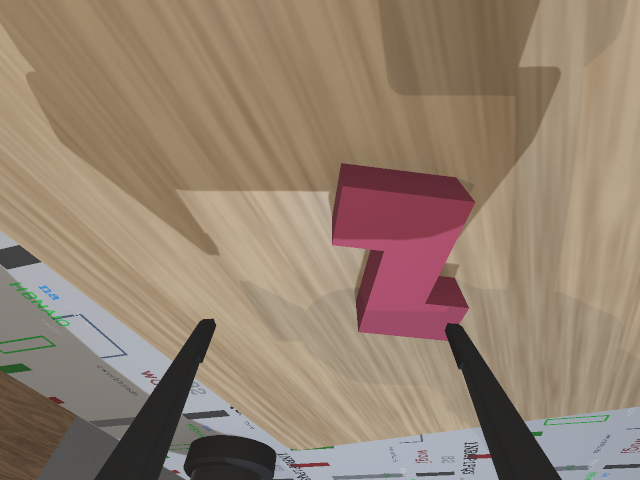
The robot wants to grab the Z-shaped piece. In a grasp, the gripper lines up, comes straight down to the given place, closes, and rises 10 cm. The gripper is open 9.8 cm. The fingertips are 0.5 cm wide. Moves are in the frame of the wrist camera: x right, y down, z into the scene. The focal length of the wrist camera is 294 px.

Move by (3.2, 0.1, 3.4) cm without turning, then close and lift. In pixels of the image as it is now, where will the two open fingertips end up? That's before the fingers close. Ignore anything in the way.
(296, 306) and (478, 309)

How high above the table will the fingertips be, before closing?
0.3 cm

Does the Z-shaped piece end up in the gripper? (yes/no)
no

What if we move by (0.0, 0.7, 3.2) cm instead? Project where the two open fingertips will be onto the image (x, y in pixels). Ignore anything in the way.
(236, 318) and (419, 321)

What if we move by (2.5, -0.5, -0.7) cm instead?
(271, 314) and (517, 318)
